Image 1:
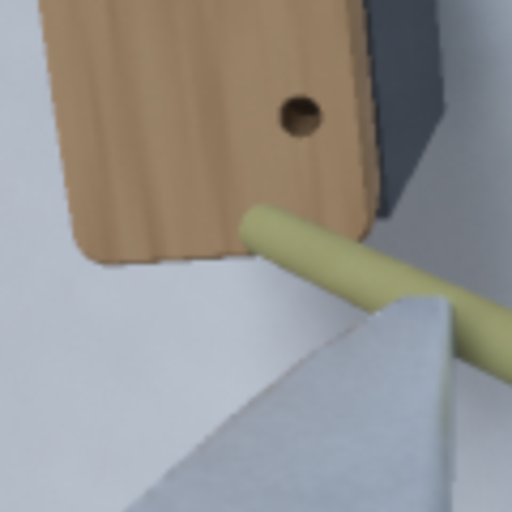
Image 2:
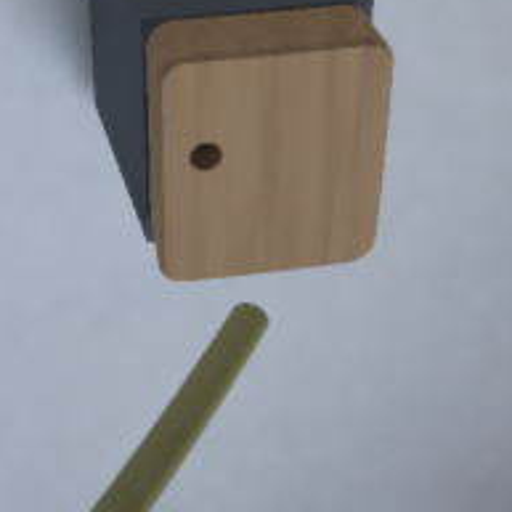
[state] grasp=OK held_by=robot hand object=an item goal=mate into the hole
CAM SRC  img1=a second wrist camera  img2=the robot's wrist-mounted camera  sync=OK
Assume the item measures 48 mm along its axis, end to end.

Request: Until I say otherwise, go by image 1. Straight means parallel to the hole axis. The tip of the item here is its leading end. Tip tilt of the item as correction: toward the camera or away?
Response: As correction, the tip should be tilted 17.3° toward the camera.

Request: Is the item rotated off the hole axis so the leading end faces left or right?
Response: left
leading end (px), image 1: [263, 229]
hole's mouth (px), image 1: [300, 116]
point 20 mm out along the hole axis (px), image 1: [282, 165]
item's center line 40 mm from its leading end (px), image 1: [506, 344]
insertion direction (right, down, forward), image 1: [0.07, -0.32, 0.95]
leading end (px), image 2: [250, 318]
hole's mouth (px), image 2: [206, 156]
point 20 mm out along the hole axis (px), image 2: [227, 231]
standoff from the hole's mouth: 38.8 mm
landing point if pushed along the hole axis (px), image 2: [204, 153]
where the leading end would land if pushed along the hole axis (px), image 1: [302, 121]

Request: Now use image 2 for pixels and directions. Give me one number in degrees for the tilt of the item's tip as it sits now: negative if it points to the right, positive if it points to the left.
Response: -32.1°

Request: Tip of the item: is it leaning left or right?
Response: Right.
